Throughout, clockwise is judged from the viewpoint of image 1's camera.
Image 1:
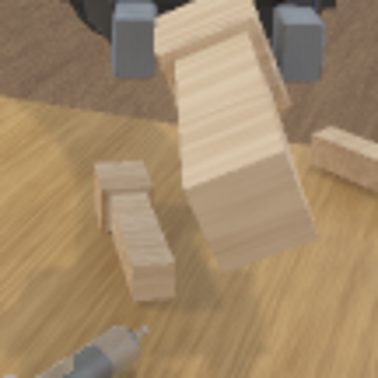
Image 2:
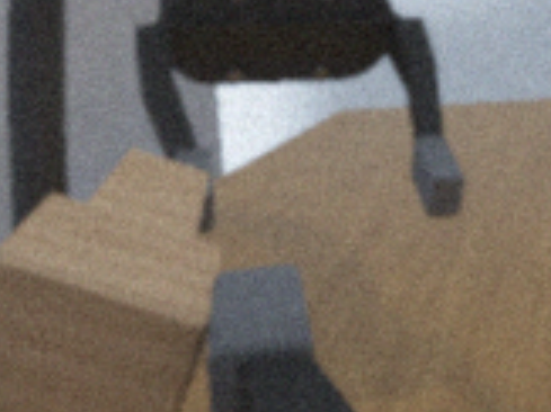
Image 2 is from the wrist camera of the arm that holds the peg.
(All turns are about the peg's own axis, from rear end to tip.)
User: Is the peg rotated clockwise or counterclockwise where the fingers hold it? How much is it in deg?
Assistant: Counterclockwise, 24°
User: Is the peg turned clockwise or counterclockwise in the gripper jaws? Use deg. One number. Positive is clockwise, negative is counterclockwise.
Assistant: -24
